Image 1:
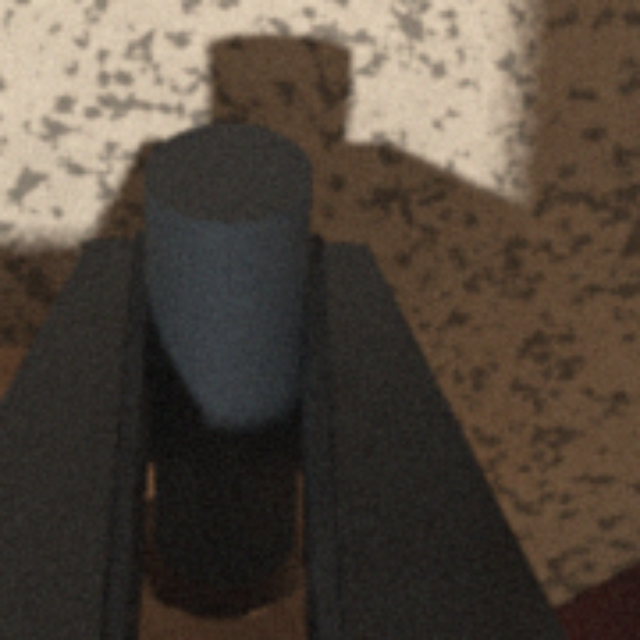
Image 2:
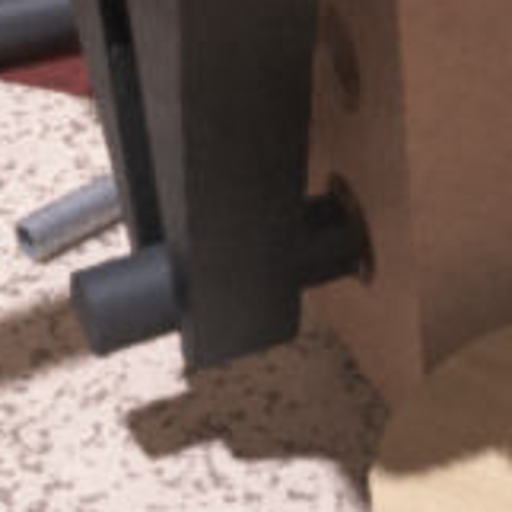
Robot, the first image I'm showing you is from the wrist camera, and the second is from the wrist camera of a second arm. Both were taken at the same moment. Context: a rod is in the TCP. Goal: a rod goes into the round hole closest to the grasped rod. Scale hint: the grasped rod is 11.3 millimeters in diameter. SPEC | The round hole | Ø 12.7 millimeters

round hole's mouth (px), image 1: (220, 544)
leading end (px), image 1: (225, 531)
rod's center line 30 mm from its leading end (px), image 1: (228, 230)
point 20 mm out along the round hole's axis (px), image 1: (223, 356)
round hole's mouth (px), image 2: (350, 229)
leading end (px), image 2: (341, 232)
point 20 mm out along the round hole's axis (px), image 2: (205, 275)
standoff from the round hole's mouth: 0.0011 m
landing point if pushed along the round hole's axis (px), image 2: (349, 230)
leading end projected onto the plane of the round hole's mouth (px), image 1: (225, 540)
